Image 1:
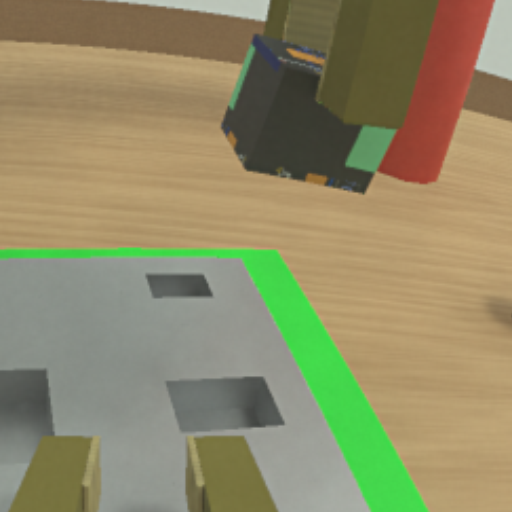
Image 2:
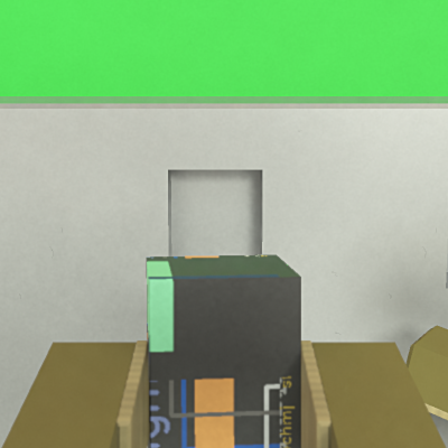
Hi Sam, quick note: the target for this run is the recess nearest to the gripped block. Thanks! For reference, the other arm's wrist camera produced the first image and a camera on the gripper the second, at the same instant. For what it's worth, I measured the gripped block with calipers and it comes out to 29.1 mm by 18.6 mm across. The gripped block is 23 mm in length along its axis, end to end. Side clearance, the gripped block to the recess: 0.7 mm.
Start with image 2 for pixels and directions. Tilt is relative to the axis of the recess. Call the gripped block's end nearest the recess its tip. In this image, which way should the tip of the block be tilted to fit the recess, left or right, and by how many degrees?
Right, 5 degrees
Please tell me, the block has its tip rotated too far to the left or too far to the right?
Too far to the left.
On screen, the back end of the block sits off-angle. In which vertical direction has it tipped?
Up
